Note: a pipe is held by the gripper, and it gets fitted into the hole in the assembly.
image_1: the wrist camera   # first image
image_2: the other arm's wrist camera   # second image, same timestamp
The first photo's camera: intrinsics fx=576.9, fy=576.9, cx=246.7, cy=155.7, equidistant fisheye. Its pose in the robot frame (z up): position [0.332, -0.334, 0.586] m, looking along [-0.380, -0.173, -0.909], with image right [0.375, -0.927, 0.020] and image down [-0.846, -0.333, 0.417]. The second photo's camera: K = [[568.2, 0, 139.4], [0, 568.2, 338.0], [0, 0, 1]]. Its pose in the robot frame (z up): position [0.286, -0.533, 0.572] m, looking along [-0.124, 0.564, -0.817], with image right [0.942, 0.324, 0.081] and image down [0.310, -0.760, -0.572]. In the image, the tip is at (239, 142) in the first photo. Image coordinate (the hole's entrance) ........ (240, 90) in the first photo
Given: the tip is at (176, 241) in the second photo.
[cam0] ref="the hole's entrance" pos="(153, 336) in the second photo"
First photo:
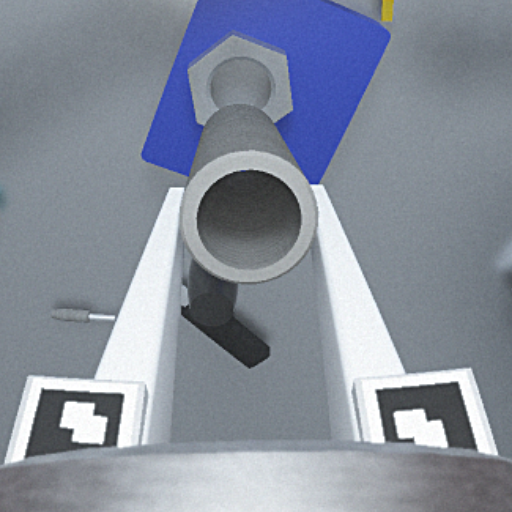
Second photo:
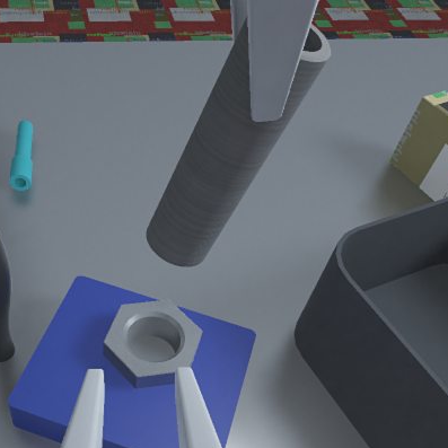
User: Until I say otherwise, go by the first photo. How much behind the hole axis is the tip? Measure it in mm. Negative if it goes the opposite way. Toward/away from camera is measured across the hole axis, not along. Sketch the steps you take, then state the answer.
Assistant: The first photo: tip at (239, 142), hole at (240, 90)
The second photo: tip at (176, 241), hole at (153, 336)
Let g be the gap along the axis, d the offset away from the first photo's camera, and s the offset to the right in the first photo
s ≈ -0.9 mm
In the first photo it looks 18.1 mm out along the axis: 0.31 g + 0.95 d + 0.01 s = 18.1
In the second photo it looks 40.4 mm out along the axis: 0.58 g - 0.18 d - 0.79 s = 40.4
Solving: g = 67.5 mm, d = -3.0 mm
Answer: -3.0

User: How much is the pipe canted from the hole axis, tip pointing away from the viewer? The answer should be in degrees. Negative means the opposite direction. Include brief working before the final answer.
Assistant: If it were straight, the pipe would be seen about 23° from end-on
It's seen about 10° from end-on
Its rear end leans 23 - 10 = 13° toward the viewer, so its tip points away from the viewer
Answer: 13

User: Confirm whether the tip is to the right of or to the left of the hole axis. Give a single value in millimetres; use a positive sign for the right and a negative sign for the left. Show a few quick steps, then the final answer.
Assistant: Tip at (239, 142), hole at (240, 90)
Gap along the axis ≈ 67.0 mm
Pushed straight in, it lands at (238, 84)
Its miss has a component of 2.0 px to the left
Scale that way ≈ 2.2 px/mm
Offset = 2.0 / 2.2 = 0.9 mm
Answer: -0.9

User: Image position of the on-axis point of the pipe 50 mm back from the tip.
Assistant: (243, 174)

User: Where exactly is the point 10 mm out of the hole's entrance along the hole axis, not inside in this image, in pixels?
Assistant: (241, 97)

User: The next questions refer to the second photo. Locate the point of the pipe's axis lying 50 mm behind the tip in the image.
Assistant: (229, 145)

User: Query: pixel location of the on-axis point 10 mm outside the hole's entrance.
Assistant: (155, 324)

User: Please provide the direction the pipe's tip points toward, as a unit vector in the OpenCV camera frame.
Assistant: [-0.32, 0.54, 0.78]

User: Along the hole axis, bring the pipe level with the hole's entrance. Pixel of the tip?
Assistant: (159, 334)
